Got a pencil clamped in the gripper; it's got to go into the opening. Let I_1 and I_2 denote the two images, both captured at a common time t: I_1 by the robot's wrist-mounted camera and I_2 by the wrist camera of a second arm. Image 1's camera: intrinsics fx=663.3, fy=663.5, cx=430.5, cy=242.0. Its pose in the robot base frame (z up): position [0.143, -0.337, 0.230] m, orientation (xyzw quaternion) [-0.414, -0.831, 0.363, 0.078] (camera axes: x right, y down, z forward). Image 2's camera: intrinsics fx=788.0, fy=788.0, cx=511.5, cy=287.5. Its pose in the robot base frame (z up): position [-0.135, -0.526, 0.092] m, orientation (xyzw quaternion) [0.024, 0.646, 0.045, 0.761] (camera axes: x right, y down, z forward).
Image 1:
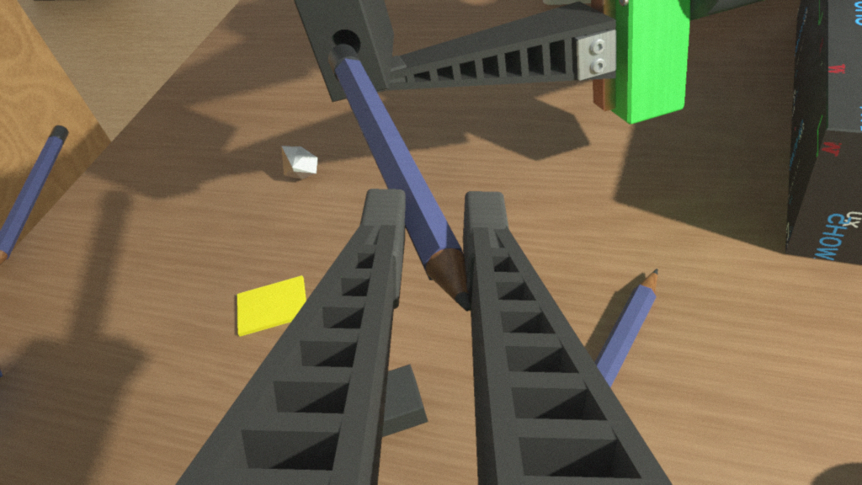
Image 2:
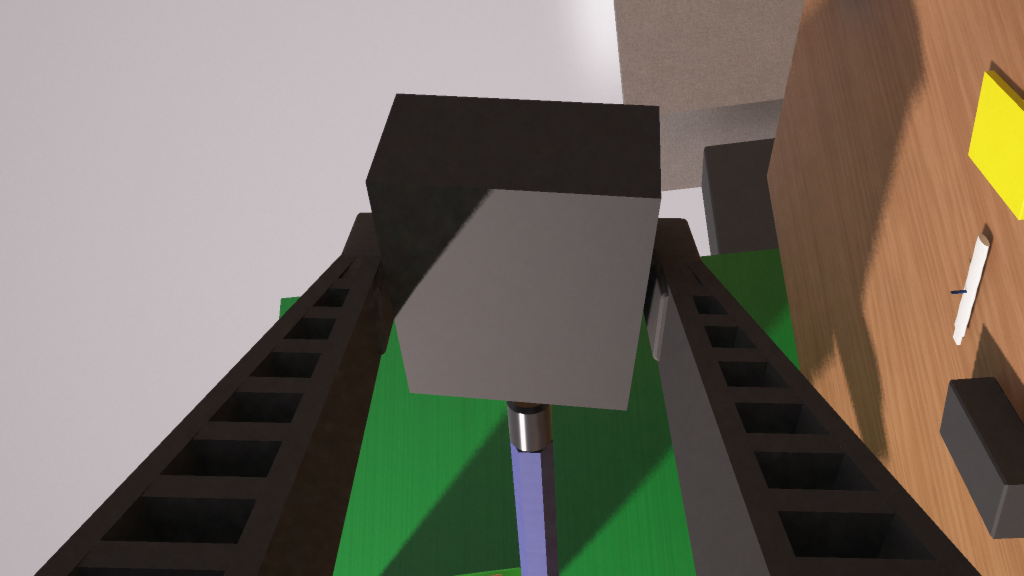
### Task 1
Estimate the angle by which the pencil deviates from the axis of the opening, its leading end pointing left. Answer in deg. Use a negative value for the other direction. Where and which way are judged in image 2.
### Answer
2

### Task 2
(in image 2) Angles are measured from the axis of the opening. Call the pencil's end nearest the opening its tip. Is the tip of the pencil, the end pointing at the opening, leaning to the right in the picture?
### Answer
No

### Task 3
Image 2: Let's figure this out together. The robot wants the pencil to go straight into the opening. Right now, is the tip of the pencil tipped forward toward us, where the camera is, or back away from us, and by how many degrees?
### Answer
Back away from us, 16 degrees.

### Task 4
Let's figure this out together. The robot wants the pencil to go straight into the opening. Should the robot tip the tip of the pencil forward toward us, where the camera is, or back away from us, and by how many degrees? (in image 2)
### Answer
Forward toward us, 16 degrees.
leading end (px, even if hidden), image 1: (342, 57)
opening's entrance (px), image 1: (345, 43)
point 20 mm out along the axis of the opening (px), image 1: (340, 67)
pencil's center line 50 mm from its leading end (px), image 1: (376, 126)
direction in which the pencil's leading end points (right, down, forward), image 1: [-0.29, -0.59, 0.76]
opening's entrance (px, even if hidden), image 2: (528, 364)
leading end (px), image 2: (528, 395)
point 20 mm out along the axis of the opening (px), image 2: (528, 417)
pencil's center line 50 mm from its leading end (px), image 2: (538, 551)
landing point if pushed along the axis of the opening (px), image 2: (528, 363)
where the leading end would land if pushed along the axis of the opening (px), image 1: (345, 43)
